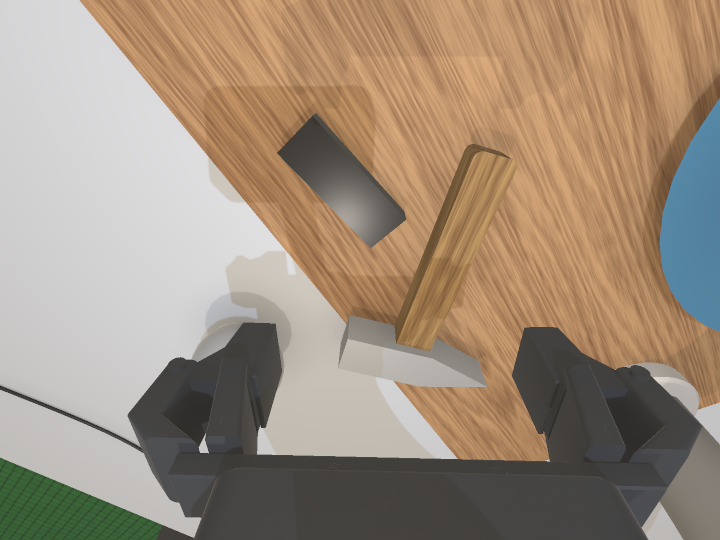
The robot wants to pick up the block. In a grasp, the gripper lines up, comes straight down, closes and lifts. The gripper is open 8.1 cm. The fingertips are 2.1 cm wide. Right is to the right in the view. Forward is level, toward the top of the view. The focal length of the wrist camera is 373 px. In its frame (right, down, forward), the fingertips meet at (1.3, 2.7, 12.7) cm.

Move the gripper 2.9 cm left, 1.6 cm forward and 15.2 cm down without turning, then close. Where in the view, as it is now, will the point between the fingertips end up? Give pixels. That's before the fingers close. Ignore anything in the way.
(341, 180)

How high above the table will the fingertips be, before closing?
0.4 cm

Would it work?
Yes.

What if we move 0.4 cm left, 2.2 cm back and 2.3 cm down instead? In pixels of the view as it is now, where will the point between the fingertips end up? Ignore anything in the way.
(382, 353)

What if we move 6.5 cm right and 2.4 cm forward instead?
(613, 293)

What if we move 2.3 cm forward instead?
(401, 292)

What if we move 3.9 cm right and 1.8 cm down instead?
(497, 320)
